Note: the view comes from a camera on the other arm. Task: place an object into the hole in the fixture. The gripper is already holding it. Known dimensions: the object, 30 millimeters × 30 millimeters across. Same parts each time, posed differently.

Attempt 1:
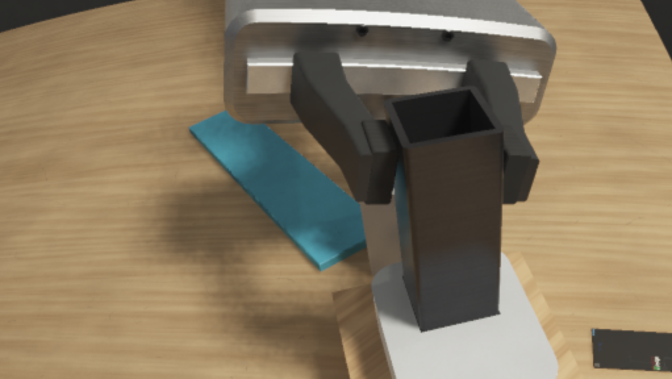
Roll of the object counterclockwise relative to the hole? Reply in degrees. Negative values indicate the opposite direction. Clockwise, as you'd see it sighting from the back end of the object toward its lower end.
0.0
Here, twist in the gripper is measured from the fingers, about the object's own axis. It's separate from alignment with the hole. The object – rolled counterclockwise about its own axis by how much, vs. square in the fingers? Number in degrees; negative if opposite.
0.0
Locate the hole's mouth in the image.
x=450, y=294

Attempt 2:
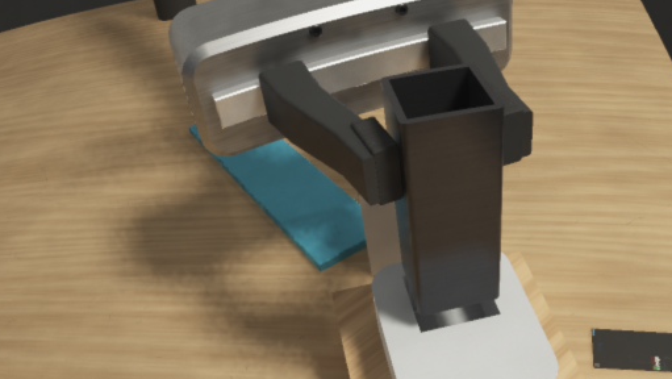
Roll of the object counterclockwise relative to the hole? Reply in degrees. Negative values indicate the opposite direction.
0.0
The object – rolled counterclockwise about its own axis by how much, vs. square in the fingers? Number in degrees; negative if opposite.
-10.7
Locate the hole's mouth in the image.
x=450, y=294

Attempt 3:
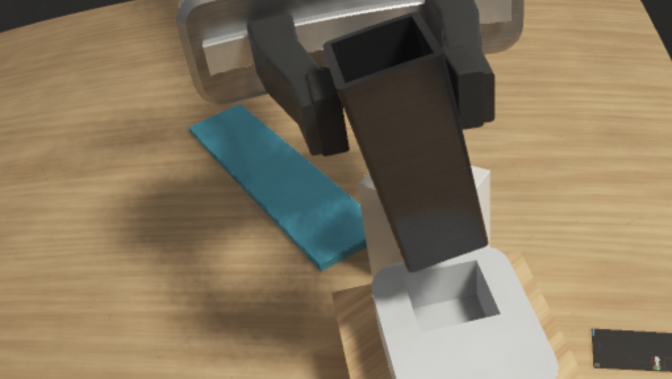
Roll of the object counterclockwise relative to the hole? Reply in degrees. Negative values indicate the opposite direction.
0.0
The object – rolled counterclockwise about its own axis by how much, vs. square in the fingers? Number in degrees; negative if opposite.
0.3
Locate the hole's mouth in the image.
x=450, y=294

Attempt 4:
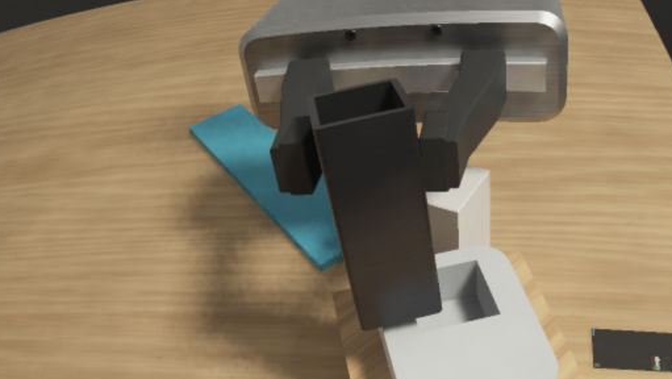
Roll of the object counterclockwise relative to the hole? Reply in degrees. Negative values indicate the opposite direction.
-0.6
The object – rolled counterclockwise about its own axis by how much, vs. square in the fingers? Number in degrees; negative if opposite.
19.4
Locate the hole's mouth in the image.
x=450, y=294
